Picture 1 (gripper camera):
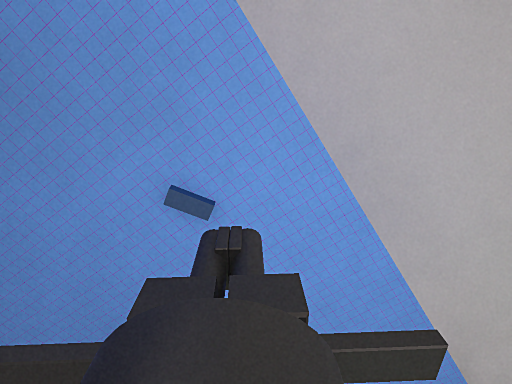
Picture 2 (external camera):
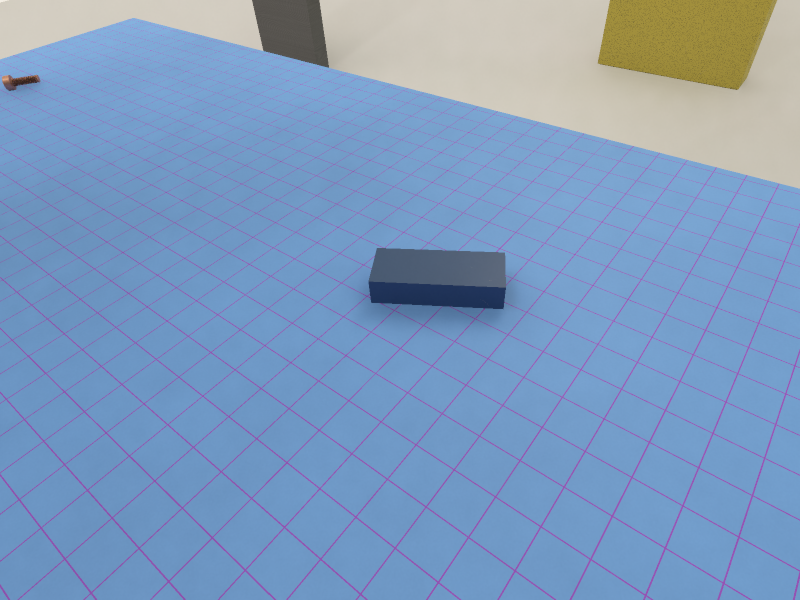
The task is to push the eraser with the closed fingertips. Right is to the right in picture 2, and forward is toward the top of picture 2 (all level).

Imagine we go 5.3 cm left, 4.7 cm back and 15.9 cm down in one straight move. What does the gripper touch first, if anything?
Nothing
